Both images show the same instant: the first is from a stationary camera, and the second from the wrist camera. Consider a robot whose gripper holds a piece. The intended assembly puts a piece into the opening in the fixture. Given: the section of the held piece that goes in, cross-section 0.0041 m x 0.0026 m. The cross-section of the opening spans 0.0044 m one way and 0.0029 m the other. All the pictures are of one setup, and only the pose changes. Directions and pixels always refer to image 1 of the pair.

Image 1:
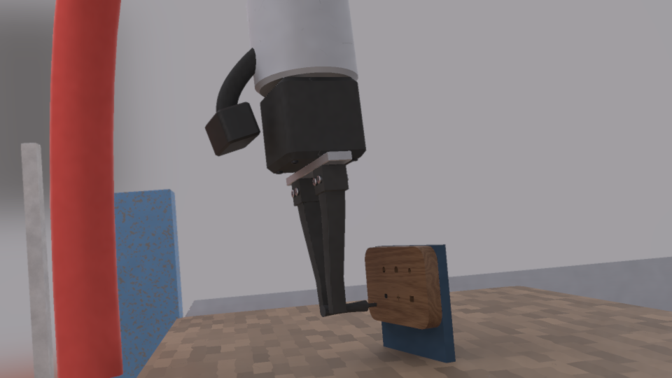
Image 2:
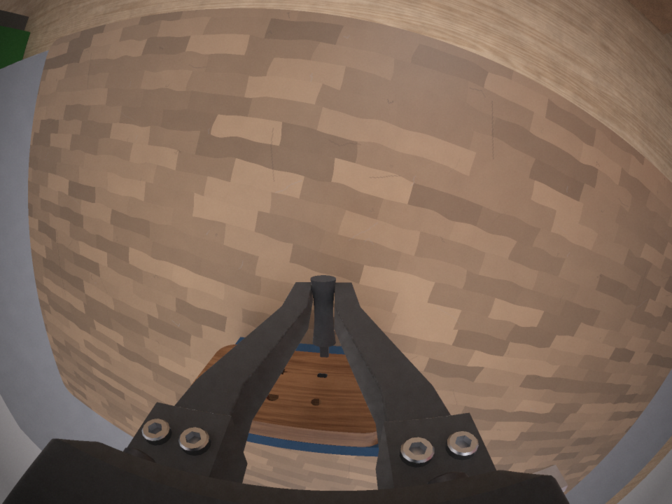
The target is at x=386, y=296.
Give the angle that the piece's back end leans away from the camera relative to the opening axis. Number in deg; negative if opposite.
0
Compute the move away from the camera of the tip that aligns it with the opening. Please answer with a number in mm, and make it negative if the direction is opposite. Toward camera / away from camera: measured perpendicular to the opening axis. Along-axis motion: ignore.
-1.0
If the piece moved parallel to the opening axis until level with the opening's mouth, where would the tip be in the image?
x=386, y=303
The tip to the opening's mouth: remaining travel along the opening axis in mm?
8.0 mm

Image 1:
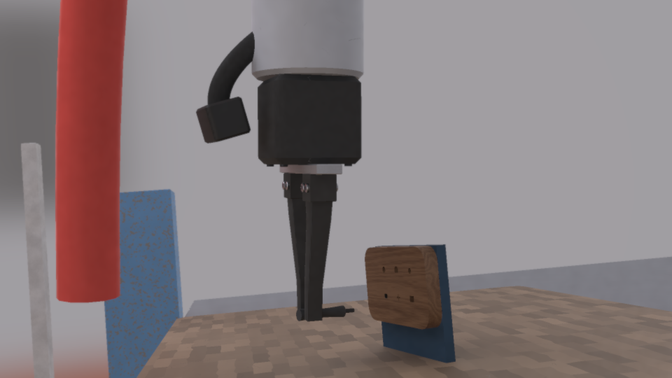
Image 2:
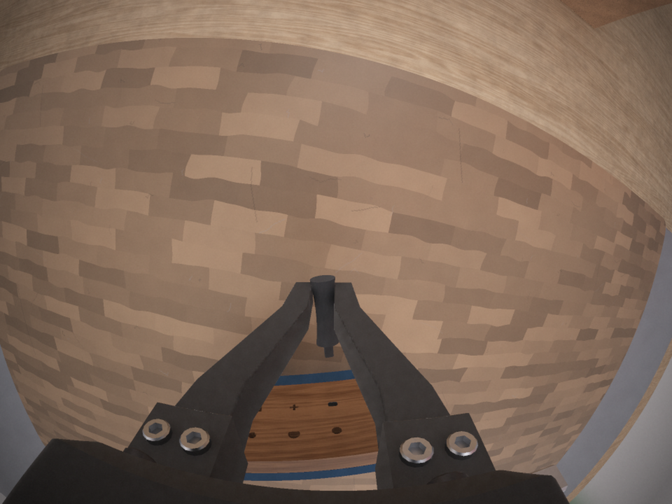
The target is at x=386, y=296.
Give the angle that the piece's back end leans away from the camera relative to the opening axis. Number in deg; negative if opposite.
-1
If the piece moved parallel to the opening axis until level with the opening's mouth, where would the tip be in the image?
x=386, y=306
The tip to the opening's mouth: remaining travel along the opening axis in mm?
24.8 mm

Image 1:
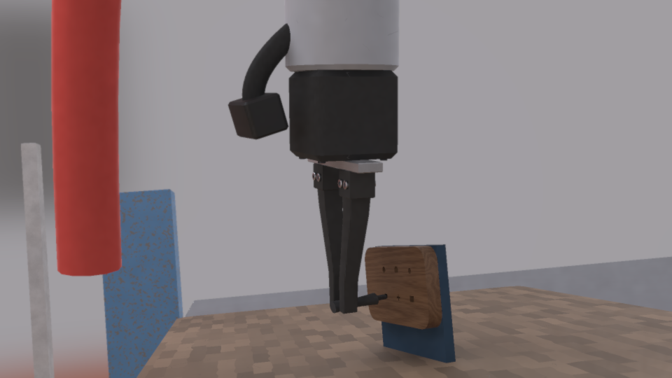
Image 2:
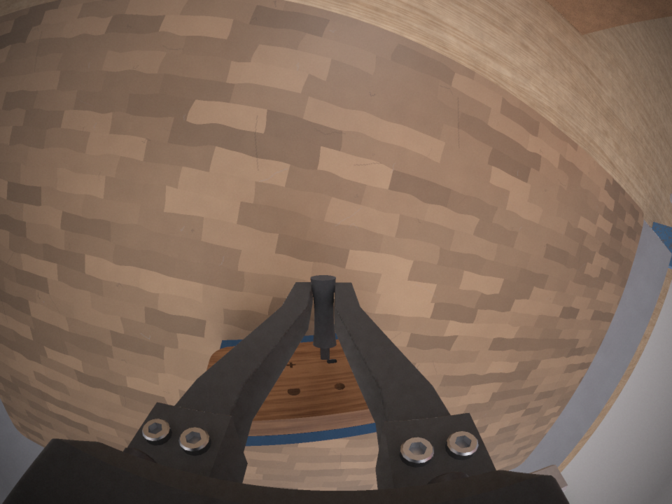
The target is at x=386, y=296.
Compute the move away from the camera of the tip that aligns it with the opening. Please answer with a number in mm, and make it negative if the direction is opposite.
+3.1
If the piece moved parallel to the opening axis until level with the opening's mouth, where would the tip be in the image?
x=388, y=296
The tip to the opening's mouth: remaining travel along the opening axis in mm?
2.1 mm
